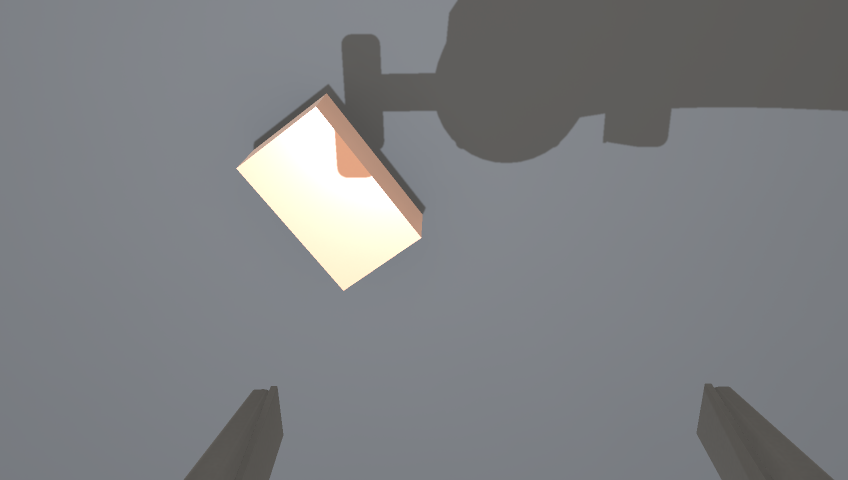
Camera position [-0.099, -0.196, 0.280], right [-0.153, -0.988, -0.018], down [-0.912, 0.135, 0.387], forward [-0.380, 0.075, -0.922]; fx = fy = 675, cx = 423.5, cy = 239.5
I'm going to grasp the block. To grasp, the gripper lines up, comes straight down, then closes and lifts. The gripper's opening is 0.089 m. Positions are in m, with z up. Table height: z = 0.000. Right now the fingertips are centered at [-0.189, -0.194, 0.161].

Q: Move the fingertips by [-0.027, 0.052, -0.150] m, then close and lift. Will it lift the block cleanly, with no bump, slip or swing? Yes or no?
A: No

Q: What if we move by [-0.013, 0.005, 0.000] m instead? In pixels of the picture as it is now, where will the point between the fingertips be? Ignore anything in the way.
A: [472, 460]

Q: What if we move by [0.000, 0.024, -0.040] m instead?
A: [388, 329]
